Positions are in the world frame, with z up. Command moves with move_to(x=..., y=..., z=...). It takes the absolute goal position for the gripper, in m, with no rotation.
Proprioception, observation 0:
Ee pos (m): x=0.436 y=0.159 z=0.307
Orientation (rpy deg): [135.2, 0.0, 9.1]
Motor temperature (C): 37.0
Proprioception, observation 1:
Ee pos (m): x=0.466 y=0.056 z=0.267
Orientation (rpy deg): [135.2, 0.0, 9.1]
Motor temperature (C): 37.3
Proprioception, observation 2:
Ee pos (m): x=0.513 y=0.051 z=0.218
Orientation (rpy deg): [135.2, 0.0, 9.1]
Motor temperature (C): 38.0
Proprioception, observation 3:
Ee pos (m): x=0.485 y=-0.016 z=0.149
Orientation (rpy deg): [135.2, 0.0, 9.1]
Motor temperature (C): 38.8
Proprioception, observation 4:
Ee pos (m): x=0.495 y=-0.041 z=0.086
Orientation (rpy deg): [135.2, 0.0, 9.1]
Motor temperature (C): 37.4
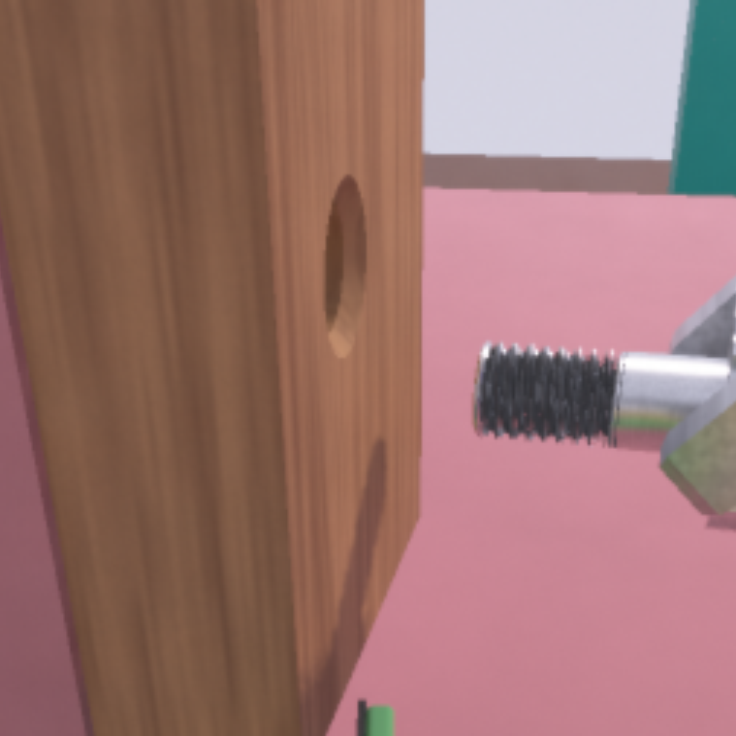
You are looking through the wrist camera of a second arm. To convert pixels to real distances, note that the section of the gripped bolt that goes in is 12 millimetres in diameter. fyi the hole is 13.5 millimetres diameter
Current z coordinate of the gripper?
0.086
